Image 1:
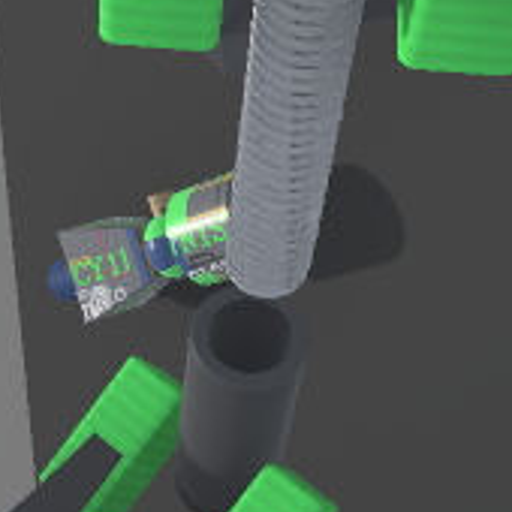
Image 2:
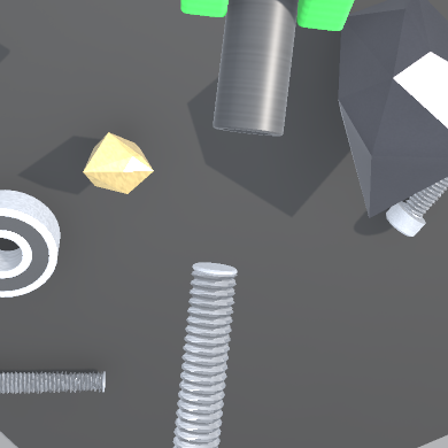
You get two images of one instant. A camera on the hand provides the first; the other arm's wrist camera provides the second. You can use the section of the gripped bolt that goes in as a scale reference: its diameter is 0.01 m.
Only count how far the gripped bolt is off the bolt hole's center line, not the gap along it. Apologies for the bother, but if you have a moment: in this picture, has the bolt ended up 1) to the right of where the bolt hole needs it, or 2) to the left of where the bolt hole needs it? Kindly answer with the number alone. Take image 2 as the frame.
2

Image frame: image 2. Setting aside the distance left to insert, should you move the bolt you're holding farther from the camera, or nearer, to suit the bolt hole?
Farther
